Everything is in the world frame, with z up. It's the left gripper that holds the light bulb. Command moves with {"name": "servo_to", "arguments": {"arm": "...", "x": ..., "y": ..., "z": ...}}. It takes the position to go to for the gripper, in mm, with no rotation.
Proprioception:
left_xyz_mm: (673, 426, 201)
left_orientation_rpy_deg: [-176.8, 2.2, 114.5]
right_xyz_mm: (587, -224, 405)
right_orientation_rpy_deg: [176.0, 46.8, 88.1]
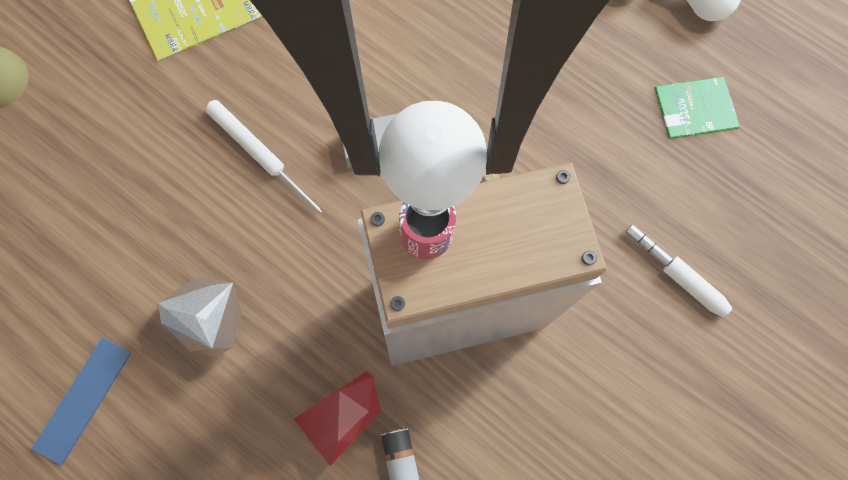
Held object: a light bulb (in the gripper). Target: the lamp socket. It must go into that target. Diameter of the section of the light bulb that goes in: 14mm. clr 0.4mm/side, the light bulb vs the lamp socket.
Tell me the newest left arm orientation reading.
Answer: [-176.8, 2.2, 114.5]
